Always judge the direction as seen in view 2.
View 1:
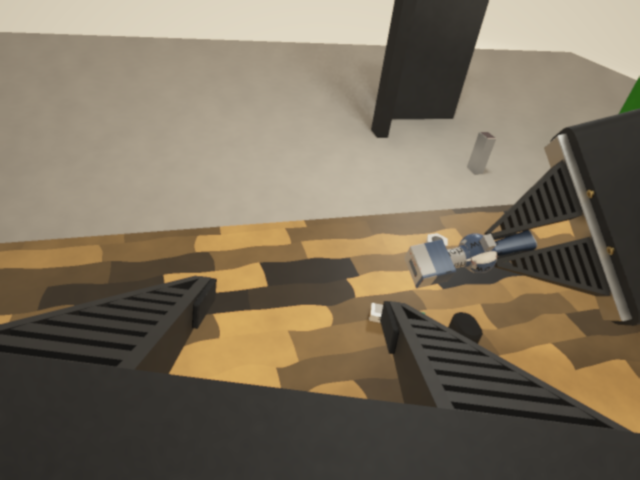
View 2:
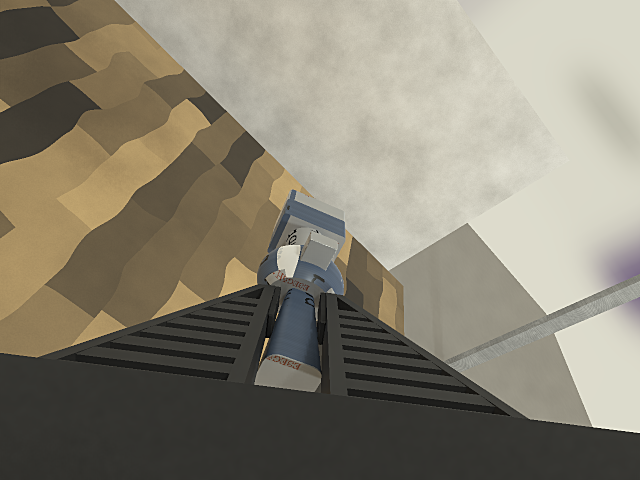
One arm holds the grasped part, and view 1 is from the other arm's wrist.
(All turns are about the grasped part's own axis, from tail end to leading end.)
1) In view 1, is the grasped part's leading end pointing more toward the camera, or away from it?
Toward
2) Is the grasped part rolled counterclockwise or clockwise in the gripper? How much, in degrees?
Clockwise, 17 degrees
